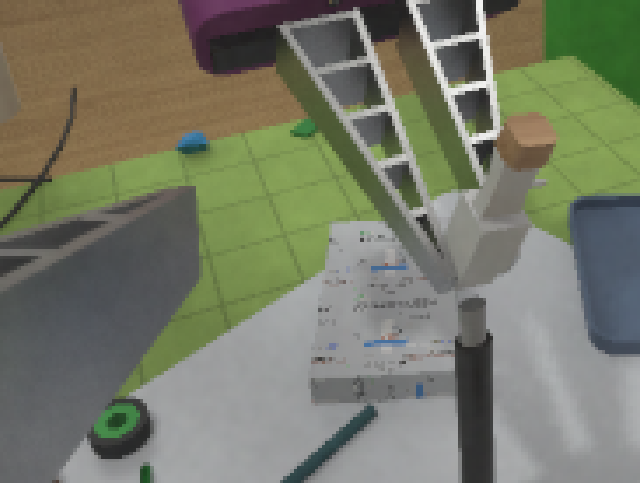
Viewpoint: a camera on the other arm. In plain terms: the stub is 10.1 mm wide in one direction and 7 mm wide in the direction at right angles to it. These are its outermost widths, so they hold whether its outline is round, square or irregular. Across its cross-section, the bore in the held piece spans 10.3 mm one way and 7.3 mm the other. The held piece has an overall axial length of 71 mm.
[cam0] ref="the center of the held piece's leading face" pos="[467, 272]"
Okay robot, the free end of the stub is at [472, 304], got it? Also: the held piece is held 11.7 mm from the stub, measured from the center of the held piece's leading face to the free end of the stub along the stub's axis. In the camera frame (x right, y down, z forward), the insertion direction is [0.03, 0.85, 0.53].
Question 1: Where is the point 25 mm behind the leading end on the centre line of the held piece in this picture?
[487, 227]
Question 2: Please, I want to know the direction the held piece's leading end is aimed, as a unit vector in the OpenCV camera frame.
[-0.25, 0.68, 0.68]
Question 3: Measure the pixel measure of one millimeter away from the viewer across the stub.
2.0
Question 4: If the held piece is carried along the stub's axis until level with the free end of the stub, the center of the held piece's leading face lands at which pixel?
[468, 297]
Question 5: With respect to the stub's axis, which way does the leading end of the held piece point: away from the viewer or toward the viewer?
away
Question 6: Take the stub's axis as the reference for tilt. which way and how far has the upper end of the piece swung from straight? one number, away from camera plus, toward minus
-13°
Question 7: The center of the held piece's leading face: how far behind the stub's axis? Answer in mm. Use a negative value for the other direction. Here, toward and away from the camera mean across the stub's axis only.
+3
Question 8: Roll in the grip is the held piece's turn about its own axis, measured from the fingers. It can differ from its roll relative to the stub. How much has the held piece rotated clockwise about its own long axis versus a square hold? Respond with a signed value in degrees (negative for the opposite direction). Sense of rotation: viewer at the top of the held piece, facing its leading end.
+2
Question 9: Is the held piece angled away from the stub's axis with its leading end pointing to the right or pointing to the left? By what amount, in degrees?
left, 16 deg
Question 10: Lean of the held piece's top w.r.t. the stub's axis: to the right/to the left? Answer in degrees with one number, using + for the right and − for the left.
+16
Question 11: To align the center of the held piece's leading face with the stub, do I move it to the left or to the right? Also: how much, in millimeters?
right, 1 mm
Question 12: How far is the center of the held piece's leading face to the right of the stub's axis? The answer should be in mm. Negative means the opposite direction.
-1
